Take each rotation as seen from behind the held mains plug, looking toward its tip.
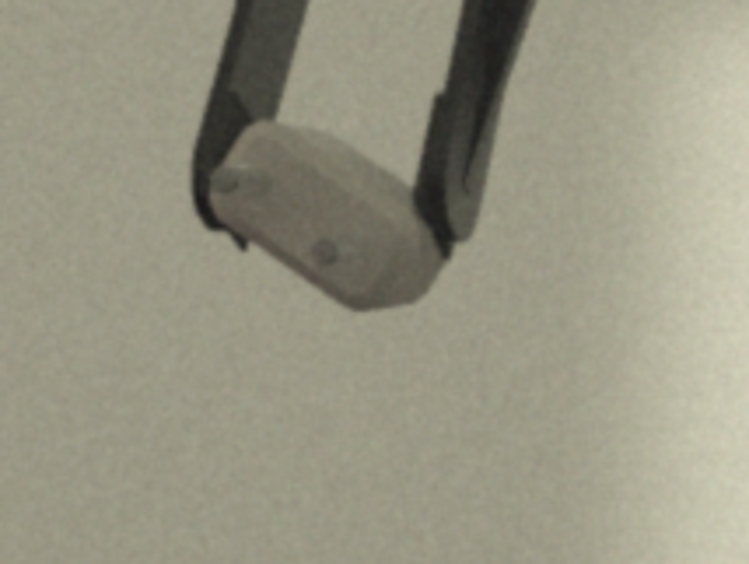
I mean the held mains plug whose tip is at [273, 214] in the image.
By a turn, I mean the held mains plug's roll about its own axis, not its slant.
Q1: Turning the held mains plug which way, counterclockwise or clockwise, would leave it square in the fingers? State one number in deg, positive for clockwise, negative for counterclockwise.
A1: 31.1
